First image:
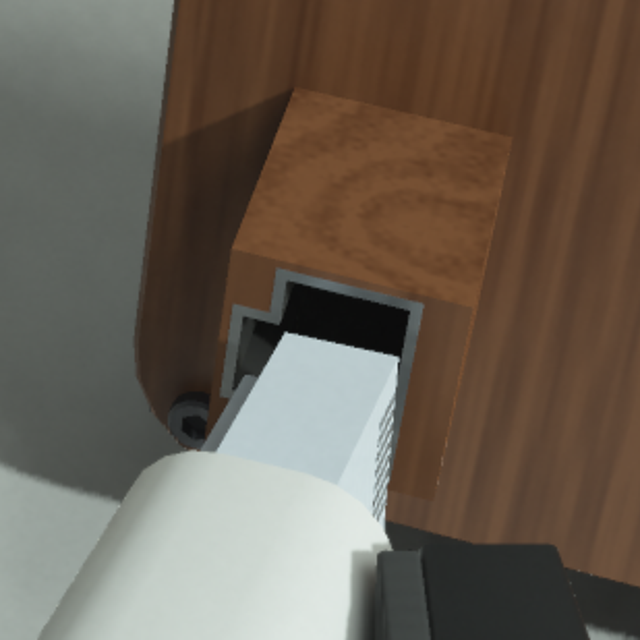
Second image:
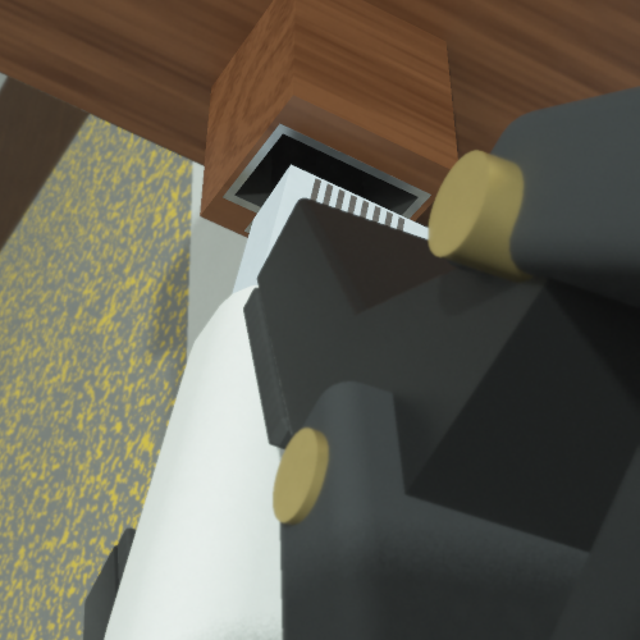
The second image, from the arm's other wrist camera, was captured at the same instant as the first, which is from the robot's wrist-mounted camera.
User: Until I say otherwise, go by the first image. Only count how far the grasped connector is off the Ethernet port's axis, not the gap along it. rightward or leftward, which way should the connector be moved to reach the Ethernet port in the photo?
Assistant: leftward
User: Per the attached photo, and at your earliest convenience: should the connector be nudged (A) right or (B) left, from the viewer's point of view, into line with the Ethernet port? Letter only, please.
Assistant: B
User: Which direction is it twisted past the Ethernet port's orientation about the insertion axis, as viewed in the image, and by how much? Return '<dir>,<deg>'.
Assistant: counterclockwise,6
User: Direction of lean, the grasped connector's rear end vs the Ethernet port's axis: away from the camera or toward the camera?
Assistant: toward
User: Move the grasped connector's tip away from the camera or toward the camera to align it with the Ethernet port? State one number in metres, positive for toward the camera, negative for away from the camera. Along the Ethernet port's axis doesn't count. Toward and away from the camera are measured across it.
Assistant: 0.0007
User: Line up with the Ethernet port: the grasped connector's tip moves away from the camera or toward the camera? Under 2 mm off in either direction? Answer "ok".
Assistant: ok
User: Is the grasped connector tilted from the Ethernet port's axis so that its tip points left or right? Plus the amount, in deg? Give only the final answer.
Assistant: right, 6 degrees
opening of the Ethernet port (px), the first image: (334, 377)
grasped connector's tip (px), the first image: (335, 430)
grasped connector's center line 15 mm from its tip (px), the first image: (258, 585)
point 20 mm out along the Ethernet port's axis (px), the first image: (258, 625)
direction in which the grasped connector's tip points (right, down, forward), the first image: [0.33, -0.30, 0.90]
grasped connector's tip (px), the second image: (340, 221)
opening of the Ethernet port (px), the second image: (325, 195)
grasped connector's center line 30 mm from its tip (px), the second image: (269, 533)
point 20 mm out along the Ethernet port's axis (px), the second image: (325, 381)
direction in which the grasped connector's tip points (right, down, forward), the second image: [0.31, -0.71, 0.63]
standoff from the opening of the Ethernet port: 0.0036 m
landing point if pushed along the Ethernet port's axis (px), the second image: (339, 192)
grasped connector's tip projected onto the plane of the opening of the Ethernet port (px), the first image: (347, 390)
